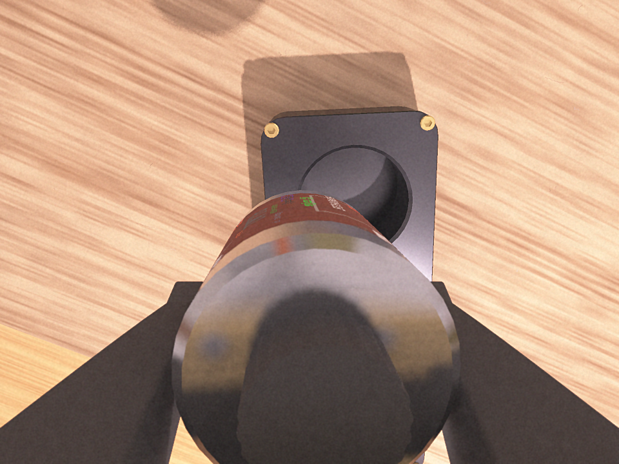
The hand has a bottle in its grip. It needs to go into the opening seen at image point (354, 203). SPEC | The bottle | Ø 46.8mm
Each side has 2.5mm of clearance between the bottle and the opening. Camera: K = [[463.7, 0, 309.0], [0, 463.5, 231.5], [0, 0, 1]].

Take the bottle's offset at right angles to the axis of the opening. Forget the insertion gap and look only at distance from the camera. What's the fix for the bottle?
Move it away from the camera.
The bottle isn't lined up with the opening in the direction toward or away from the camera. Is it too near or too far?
Too near
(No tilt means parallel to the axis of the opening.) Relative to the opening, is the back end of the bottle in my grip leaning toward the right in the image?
Yes
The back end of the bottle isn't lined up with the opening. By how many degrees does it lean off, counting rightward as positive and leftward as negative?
+4°
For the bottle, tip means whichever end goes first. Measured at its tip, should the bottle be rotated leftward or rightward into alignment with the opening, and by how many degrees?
Rightward, 4°
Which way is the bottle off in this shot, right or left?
It's off to the left.
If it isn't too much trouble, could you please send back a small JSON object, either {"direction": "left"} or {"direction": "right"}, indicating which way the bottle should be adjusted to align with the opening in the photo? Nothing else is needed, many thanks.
{"direction": "right"}
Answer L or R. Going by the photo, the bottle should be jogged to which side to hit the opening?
R
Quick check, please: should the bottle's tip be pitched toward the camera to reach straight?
Yes
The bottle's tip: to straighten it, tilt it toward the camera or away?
Toward, by 7°.
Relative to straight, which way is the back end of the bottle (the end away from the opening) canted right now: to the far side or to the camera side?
Camera side
